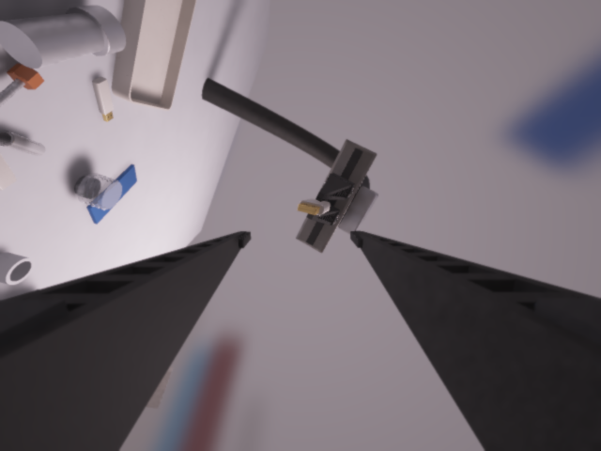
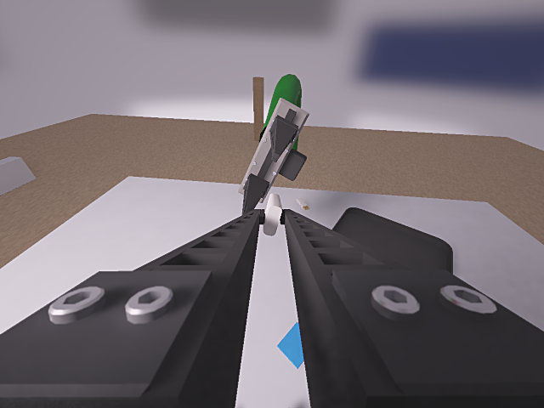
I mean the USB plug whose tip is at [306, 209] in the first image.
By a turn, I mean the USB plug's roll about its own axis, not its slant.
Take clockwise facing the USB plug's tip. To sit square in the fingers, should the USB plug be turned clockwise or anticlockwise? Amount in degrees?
15° clockwise
